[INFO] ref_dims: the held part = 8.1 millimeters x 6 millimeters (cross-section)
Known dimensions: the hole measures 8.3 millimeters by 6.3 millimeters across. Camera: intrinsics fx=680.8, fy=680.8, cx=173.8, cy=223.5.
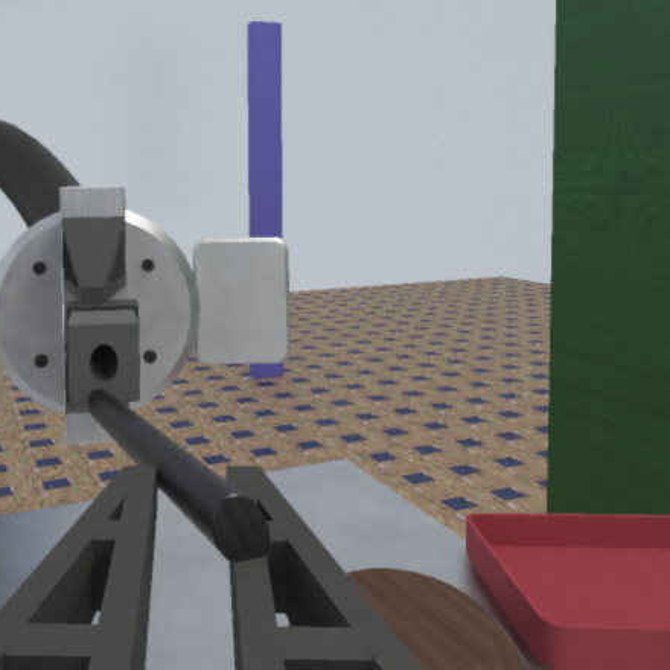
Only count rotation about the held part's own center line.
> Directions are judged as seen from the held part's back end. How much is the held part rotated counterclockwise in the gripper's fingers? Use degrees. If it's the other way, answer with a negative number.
28

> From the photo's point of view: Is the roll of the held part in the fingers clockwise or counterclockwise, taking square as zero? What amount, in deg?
Counterclockwise, 28 degrees

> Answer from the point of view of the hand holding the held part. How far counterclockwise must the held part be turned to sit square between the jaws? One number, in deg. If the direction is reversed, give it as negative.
-28
